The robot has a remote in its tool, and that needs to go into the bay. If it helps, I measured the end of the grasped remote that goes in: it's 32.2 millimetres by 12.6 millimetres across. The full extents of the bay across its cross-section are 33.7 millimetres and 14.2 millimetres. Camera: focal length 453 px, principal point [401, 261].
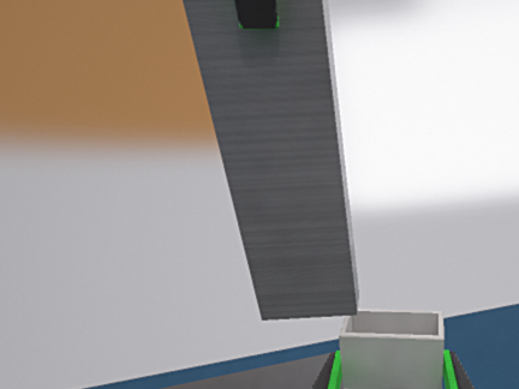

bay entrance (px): [393, 322]
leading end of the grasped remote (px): [312, 307]
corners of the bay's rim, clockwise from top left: [351, 310], [438, 313], [438, 335], [344, 332]
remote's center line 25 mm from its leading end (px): [301, 244]
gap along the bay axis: 11 mm
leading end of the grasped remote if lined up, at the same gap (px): [392, 297]
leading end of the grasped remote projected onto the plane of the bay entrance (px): [315, 333]
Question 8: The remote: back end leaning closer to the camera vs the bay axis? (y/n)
yes
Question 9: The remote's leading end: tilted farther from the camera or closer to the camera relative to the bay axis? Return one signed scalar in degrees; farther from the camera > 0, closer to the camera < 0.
3
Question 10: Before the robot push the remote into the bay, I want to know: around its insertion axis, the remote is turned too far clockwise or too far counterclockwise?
Too far counterclockwise
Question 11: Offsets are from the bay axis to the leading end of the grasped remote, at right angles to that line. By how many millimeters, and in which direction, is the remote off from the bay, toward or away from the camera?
3 mm toward the camera
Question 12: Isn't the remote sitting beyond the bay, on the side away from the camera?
No
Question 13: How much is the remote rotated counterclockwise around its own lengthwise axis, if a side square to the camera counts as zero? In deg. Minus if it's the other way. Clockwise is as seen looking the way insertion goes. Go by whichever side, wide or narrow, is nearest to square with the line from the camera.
-13
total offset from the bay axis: 29 mm
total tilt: 4°
